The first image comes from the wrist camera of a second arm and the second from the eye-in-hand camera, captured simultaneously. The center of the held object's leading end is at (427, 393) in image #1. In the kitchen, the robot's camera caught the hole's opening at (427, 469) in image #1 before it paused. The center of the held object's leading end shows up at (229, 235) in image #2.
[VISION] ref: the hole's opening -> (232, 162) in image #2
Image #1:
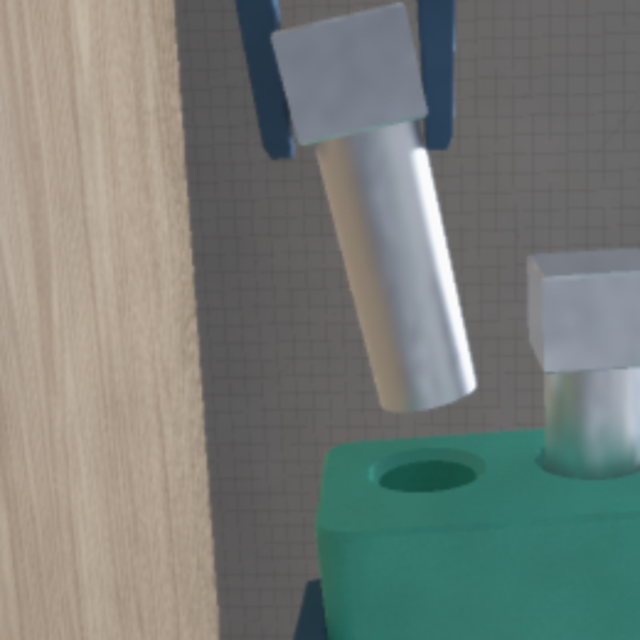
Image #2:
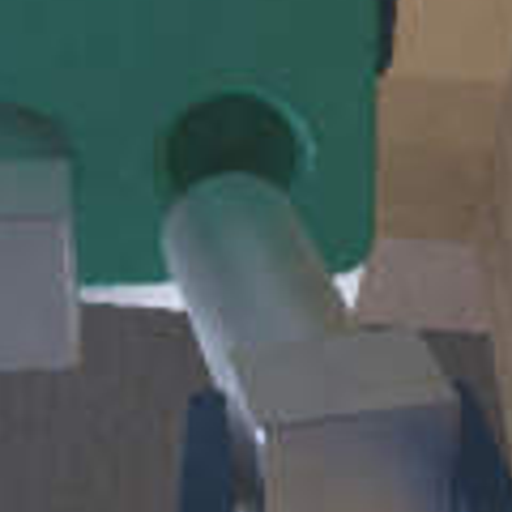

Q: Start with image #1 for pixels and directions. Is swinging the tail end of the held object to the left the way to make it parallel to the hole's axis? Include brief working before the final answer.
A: Tip at (427, 393)
50 mm back along its center line: (351, 70)
If it were straight, that would be at (405, 63)
The difference has a component of 54.2 px to the left
At about 6.89 px/mm, that's 54.2 / 6.89 = 7.9 mm
Its tail end leans asin(7.9 / 50) = 9° that way, so its tip points to the right
=> no

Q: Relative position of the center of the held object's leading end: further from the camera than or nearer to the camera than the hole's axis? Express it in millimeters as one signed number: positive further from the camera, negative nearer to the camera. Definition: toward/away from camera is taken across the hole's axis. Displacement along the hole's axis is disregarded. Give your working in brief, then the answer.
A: Image #1: tip at (427, 393), hole at (427, 469)
Image #2: tip at (229, 235), hole at (232, 162)
Let g be the gap along the axis, d the offset away from image #1's camera, and s the offset to the right in image #1
s ≈ 0.9 mm
In image #1 it looks 12.4 mm out along the axis: 0.93 g + 0.37 d = 12.4
In image #2 it looks 8.4 mm out along the axis: 0.41 g + 0.91 d - 0.1 s = 8.4
Solving: g = 11.7 mm, d = 4.0 mm
=> 4.0
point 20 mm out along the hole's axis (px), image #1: (419, 352)
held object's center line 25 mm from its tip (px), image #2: (278, 336)
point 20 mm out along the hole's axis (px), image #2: (241, 234)
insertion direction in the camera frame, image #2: [-0.06, -0.49, 0.87]
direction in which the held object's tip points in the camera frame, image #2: [-0.22, -0.47, 0.85]
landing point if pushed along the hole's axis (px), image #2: (225, 193)
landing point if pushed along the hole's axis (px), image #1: (432, 459)

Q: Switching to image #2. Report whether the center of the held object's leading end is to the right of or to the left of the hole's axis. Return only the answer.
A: left

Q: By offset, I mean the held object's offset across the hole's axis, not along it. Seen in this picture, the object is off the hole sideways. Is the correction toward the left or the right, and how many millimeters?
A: Toward the right, 1.3 mm
